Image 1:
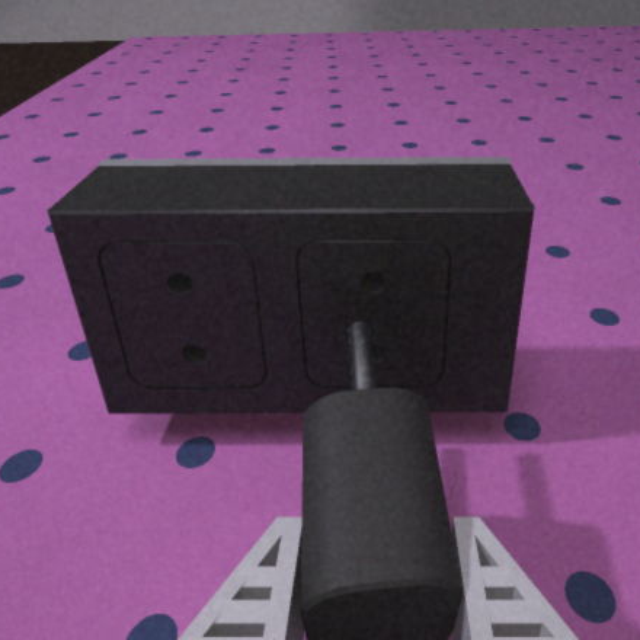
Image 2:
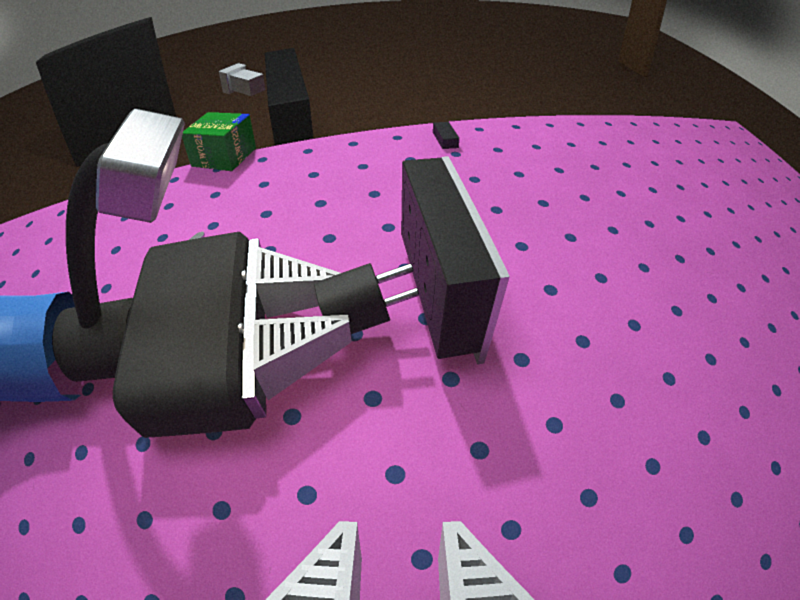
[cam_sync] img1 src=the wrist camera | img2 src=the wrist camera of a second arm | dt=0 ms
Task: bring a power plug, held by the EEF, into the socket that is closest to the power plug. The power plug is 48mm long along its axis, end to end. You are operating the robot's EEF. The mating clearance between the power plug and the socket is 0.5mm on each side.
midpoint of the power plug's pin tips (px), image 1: (359, 356)
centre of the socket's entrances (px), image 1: (374, 319)
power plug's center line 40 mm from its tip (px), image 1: (377, 565)
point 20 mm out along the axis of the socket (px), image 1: (373, 387)
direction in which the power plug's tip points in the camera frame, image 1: [-0.10, -0.61, 0.79]
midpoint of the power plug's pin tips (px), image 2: (415, 280)
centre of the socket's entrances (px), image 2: (426, 274)
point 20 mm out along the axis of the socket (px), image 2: (385, 279)
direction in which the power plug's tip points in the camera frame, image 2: [0.94, -0.33, 0.04]
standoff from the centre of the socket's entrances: 4.5 mm
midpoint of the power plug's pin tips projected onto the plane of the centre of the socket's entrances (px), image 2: (424, 278)
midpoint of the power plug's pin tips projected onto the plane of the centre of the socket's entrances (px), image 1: (360, 342)
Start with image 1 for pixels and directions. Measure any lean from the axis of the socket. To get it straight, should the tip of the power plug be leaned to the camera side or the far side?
Lean it 11° to the far side.
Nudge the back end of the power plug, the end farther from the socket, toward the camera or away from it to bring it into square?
Toward the camera
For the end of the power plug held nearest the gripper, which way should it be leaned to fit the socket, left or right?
left
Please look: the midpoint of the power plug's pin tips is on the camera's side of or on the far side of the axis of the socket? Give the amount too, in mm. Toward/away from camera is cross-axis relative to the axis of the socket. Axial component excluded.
far side, 6.5 mm
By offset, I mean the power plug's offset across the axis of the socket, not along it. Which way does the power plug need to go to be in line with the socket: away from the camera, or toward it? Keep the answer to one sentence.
It needs to go toward the camera.
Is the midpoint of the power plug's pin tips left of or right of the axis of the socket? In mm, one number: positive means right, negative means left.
-2.9
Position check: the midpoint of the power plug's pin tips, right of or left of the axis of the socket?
left
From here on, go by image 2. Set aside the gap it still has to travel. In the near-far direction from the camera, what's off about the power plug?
It's too far from the camera.
